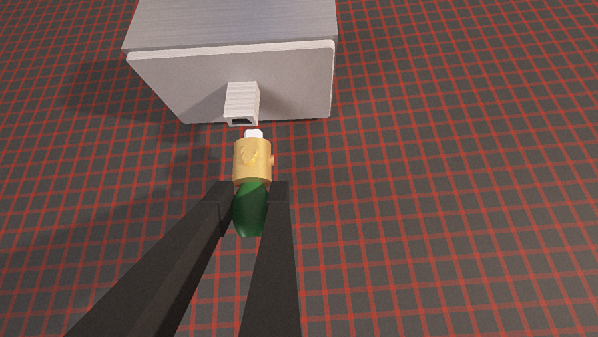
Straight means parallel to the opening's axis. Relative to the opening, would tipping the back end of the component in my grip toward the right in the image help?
No
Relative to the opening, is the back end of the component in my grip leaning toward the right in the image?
Yes
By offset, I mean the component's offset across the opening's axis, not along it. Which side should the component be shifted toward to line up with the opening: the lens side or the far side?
the lens side
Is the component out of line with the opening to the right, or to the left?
right
